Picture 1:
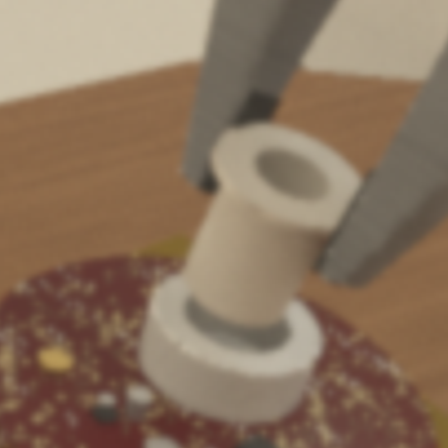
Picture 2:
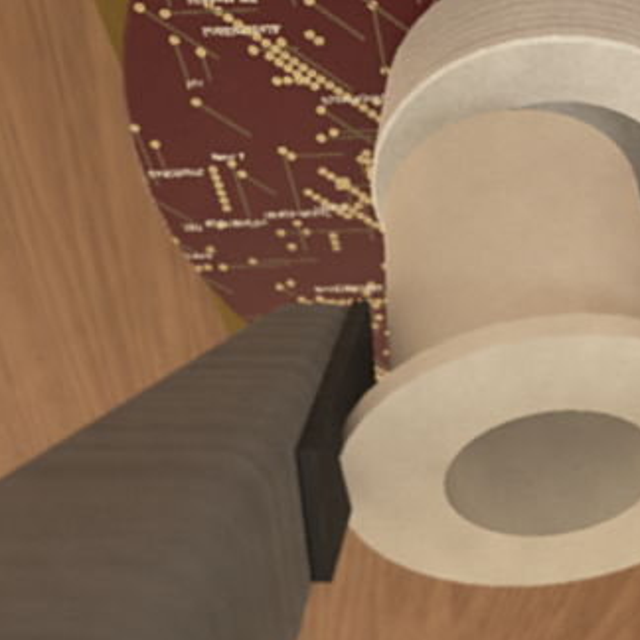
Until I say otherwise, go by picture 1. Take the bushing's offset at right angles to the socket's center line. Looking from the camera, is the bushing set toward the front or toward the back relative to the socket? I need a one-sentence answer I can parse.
It is set toward the back.
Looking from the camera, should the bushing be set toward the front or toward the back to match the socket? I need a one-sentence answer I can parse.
It should be set toward the front.
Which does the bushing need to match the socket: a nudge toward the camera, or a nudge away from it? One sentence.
It needs a nudge toward the camera.
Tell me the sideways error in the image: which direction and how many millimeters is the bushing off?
Left, 2.7 mm
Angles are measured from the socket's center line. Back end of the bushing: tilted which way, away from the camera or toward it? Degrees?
Toward the camera, 4°
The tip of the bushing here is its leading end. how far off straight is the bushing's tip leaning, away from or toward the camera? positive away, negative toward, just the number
+4°
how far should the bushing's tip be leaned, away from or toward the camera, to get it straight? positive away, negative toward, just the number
-4°
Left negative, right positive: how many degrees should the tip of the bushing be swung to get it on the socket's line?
6°
